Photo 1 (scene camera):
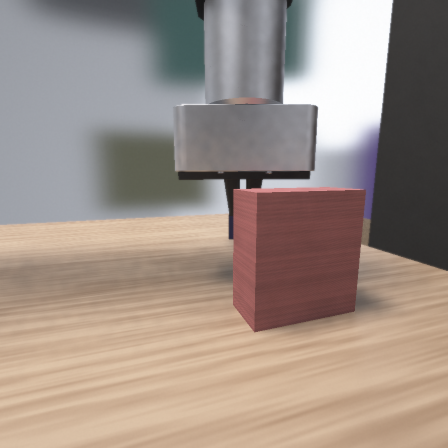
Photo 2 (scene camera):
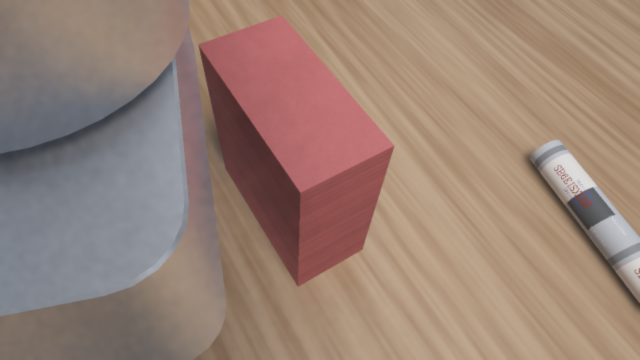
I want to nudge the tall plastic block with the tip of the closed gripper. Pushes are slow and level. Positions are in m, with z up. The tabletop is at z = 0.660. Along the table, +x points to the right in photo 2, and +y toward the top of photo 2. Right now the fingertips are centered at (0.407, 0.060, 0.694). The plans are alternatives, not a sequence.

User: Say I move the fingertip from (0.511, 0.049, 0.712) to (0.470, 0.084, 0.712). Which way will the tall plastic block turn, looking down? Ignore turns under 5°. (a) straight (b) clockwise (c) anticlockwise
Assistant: a

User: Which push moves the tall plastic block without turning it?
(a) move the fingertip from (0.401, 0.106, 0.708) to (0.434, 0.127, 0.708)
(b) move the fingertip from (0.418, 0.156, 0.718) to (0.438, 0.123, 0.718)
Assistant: (b)

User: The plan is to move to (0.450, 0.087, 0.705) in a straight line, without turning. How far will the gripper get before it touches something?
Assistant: About 0.035 m
